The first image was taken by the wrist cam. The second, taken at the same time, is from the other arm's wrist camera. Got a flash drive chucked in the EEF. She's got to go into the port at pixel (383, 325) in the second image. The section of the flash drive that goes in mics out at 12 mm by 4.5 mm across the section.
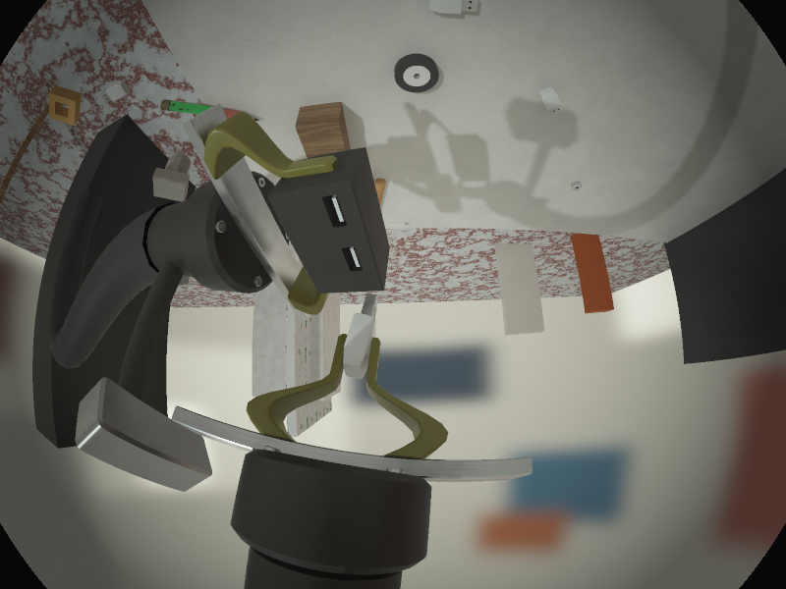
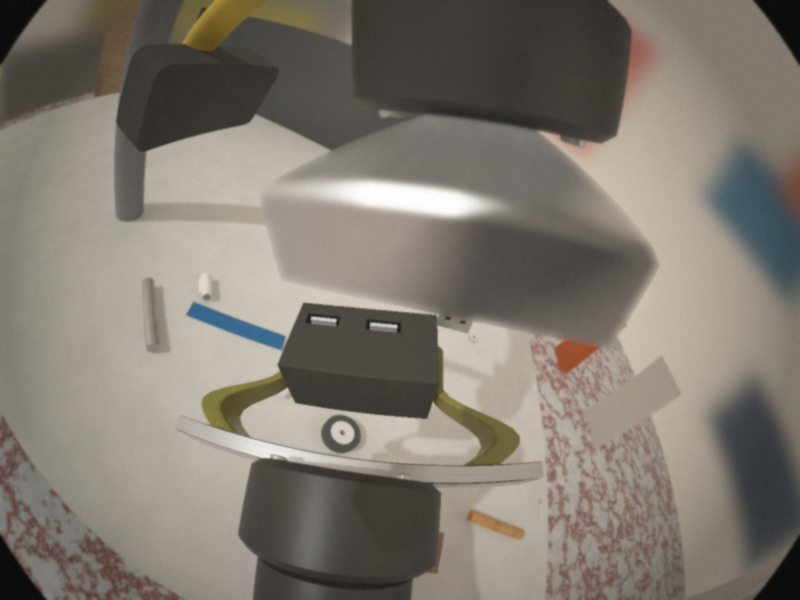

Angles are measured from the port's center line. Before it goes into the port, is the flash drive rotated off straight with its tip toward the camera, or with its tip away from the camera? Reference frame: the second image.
It's rotated with its tip away from the camera.
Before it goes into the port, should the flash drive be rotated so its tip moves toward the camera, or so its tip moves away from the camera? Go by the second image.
It should be rotated so its tip moves toward the camera.
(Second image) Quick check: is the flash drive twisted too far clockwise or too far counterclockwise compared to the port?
clockwise
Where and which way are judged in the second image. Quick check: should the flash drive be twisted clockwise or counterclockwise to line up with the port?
counterclockwise
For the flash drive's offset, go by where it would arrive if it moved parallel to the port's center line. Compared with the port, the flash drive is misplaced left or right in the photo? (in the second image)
Right
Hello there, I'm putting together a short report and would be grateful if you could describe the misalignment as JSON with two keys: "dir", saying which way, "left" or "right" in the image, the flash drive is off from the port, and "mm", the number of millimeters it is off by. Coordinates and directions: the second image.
{"dir": "right", "mm": 24.6}
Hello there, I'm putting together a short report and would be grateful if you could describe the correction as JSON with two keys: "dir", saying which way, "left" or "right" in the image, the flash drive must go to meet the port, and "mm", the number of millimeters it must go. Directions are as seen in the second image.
{"dir": "left", "mm": 24.6}
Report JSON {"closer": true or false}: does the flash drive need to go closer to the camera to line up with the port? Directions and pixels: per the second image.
{"closer": true}
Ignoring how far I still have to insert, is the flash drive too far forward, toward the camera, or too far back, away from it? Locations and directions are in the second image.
It's too far back.
